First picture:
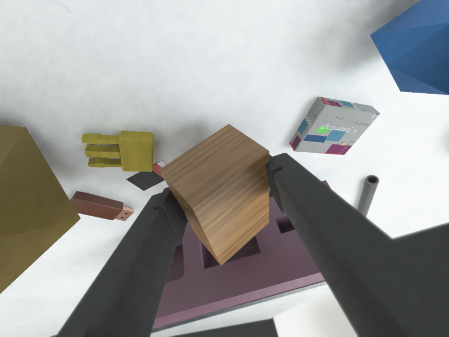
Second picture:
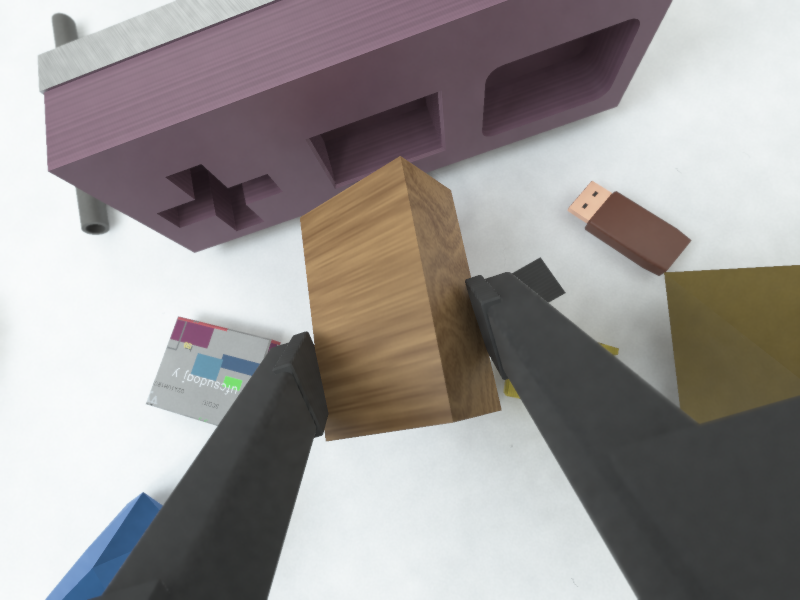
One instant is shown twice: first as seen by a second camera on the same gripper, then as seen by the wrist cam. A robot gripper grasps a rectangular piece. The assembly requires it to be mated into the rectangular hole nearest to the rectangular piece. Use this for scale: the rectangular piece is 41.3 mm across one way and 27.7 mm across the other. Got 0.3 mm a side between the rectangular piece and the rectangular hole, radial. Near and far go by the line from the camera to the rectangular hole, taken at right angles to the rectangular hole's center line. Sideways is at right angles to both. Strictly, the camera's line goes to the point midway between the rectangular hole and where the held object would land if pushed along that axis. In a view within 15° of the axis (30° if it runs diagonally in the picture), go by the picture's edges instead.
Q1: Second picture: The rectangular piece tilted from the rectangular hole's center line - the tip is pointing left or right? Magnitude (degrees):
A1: 7 degrees right

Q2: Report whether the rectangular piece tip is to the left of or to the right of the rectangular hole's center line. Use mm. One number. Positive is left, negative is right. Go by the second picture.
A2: 8.0

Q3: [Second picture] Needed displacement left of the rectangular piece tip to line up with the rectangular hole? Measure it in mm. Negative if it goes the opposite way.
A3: -8.0

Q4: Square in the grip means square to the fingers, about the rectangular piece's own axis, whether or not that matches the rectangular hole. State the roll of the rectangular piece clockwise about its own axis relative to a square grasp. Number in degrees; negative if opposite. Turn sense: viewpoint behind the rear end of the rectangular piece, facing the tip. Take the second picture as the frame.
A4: -28

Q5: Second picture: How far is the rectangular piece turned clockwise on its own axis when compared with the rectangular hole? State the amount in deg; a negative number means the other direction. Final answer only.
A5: -28

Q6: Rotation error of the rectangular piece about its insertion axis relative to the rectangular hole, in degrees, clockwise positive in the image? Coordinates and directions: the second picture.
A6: -28

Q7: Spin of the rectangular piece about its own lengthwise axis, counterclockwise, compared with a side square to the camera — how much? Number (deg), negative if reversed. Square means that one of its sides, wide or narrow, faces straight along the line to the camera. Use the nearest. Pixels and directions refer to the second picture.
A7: 35
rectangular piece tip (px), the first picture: (231,228)
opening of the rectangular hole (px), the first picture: (227,241)
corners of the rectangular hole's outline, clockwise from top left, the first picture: (199,232), (249,216), (260,251), (204,268)
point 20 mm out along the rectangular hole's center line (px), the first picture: (220,230)
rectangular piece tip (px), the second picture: (375,203)
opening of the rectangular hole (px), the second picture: (382,145)
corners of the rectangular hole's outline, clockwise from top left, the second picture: (309,140), (438,93), (443,149), (336,186)
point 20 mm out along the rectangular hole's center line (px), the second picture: (398,195)
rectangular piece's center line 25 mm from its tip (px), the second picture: (387,276)
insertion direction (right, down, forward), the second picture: [-0.28, -0.92, 0.27]
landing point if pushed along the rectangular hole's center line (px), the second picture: (359,150)
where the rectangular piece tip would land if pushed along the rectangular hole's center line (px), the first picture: (238,240)
